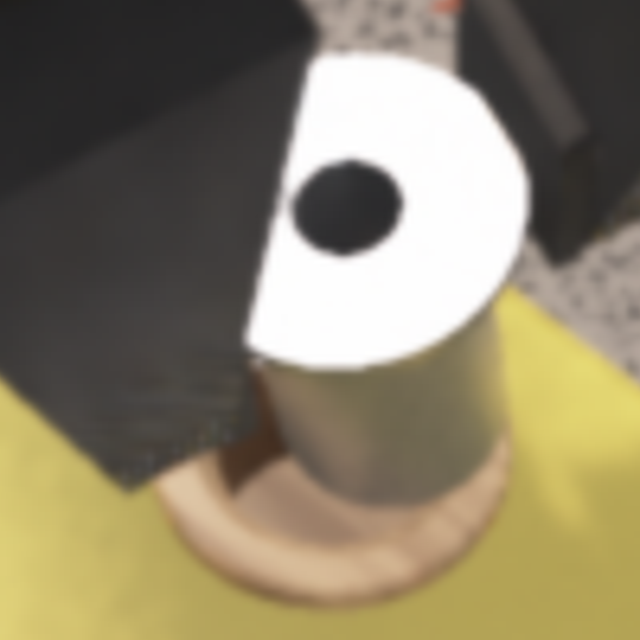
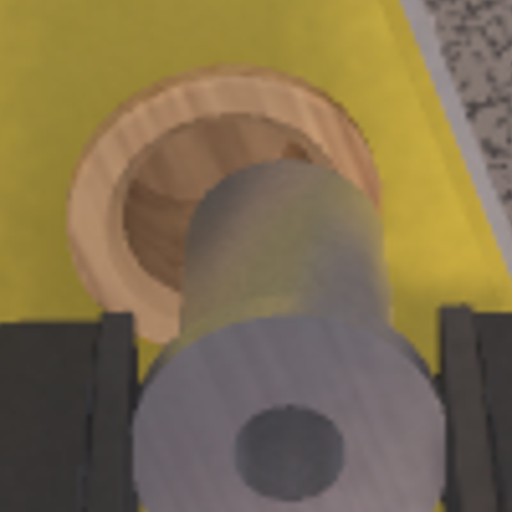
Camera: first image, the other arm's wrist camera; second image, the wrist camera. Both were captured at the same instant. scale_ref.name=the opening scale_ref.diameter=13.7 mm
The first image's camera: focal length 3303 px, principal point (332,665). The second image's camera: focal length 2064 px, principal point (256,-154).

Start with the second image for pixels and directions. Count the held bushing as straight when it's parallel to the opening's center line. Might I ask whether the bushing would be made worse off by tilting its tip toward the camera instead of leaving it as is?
No
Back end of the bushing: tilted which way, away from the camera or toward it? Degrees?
Toward the camera, 3°
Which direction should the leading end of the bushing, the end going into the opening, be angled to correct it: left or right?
left
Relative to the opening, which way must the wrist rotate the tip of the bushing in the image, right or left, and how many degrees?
Left, 8 degrees
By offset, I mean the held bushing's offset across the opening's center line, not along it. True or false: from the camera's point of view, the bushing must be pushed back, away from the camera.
False
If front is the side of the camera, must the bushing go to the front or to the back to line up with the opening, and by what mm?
To the front, 1.9 mm.
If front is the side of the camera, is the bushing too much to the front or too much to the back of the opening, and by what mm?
Too much to the back, 1.9 mm.
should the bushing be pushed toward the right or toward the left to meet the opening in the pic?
toward the left
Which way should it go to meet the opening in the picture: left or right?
Left
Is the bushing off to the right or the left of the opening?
It's off to the right.
